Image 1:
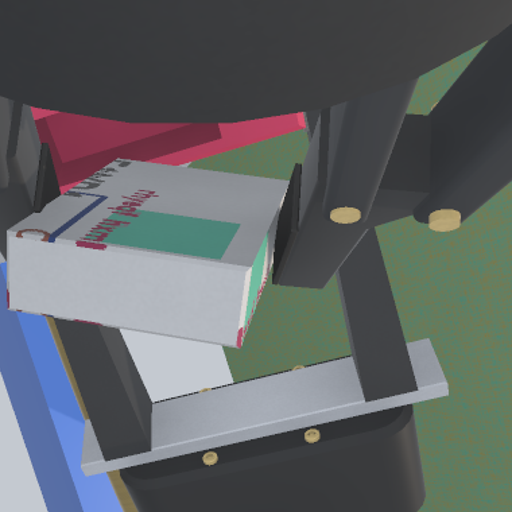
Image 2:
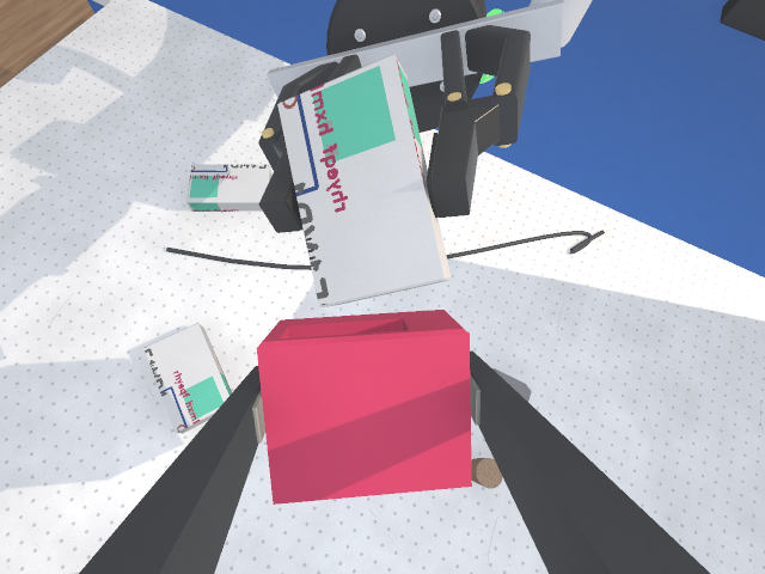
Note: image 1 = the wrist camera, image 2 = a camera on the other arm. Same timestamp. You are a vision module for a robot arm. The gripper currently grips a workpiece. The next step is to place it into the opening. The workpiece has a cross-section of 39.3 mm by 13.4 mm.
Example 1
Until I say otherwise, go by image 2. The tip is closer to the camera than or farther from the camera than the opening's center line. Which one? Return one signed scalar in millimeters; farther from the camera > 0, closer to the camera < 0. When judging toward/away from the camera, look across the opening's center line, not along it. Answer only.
-15.7
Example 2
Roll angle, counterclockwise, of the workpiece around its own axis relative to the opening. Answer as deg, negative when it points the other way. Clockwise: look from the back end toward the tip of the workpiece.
-20.9
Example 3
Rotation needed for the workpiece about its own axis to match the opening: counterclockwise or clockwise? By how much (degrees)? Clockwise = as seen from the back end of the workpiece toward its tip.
counterclockwise, 20.9°
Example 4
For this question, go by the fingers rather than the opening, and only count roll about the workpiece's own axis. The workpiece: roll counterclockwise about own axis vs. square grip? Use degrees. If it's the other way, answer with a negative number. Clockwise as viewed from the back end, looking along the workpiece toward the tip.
-0.7
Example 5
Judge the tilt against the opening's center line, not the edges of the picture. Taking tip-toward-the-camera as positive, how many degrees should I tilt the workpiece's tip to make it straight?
-12.0 degrees
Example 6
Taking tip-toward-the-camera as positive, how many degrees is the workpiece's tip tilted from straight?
12.0 degrees
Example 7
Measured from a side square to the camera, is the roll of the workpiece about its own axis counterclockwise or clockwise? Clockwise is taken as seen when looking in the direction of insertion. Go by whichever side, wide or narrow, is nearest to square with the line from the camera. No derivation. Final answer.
clockwise
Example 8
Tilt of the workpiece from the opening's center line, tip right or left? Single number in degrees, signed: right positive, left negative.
+8.5
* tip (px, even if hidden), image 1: (200, 198)
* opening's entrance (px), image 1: (124, 130)
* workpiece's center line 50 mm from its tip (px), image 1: (146, 262)
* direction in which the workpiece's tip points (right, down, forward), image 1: [0.23, -0.44, 0.87]
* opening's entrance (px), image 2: (345, 327)
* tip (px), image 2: (385, 293)
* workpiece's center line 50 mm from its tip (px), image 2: (352, 137)
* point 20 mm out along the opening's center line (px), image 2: (341, 271)
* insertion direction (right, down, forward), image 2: [0.05, 0.99, 0.16]
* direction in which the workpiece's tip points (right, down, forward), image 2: [0.21, 0.98, -0.04]
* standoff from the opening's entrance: 14.0 mm
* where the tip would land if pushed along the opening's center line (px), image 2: (387, 338)
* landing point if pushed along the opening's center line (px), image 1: (199, 176)
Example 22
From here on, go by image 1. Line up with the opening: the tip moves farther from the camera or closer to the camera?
closer
